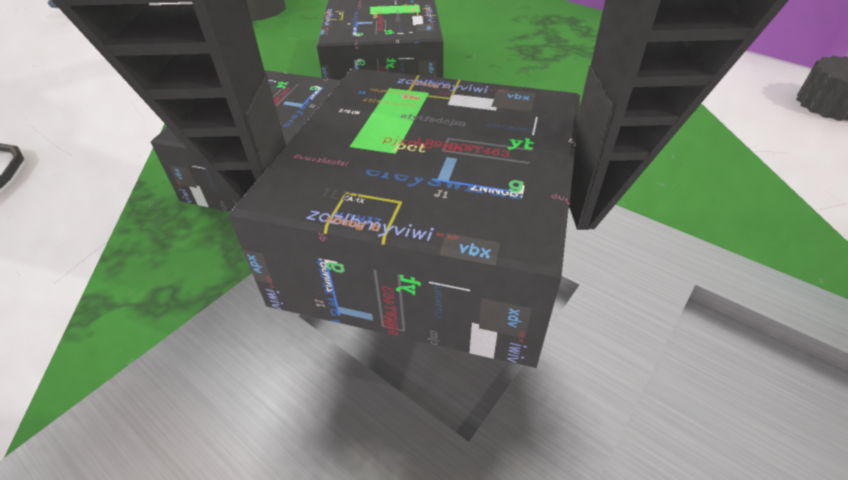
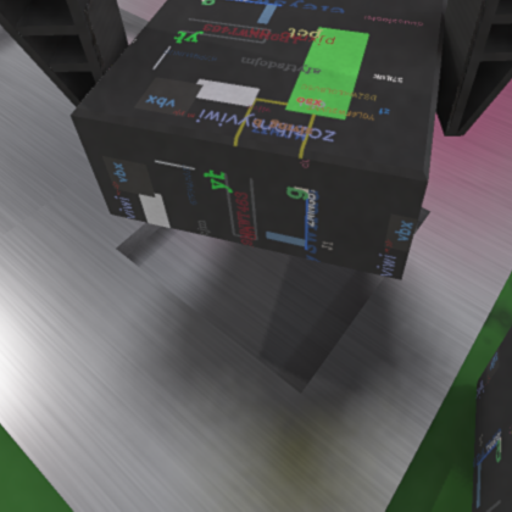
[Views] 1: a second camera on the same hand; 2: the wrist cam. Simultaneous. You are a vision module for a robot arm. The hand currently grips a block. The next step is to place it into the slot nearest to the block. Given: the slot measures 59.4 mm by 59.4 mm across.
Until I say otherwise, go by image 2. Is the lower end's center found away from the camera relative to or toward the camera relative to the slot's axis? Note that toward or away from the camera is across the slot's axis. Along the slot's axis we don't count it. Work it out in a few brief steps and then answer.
Image 2: lower end at (287, 144), slot at (276, 229)
Image 1: lower end at (430, 241), slot at (442, 300)
Let g be the gap along the axis, d the offset away from image 2's camera, and s the offset to the right in image 2
s ≈ 3.3 mm
In image 2 it looks 19.2 mm out along the axis: 0.59 g + 0.81 d - 0.02 s = 19.2
In image 1 it looks 14.4 mm out along the axis: 0.61 g - 0.79 d - 0.05 s = 14.4
Solving: g = 28.1 mm, d = 3.3 mm
Answer: away

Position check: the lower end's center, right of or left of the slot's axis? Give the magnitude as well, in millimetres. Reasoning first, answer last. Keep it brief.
Lower end at (287, 144), slot at (276, 229)
Gap along the axis ≈ 28.1 mm
Pushed straight in, it lands at (288, 219)
Its miss has a component of 12.3 px right
Scale that way ≈ 3.75 px/mm
Offset = 12.3 / 3.75 = 3.3 mm
Answer: 3.3 mm right

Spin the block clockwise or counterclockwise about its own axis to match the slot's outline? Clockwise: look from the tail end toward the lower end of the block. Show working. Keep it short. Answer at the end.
Across its lower end, its midline runs from (174, 124) to (411, 167)
Matched to the slot, that would run from (198, 98) to (395, 202)
So it's rolled about 22° counterclockwise
Answer: clockwise

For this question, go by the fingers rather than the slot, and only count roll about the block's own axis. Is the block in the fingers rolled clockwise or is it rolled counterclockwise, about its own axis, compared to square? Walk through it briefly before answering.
Across its lower end, its midline runs from (174, 124) to (411, 167)
Square in the fingers, that would run from (164, 147) to (409, 141)
So it's rolled about 16° clockwise
Answer: clockwise
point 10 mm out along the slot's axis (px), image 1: (442, 277)
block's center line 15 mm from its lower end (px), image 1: (429, 194)
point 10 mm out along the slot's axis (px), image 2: (275, 205)
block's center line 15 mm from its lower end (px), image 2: (286, 94)
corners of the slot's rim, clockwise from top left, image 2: (115, 248), (261, 123), (431, 211), (300, 393)
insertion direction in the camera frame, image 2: [0.02, 0.71, 0.71]
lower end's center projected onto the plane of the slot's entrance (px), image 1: (431, 309)
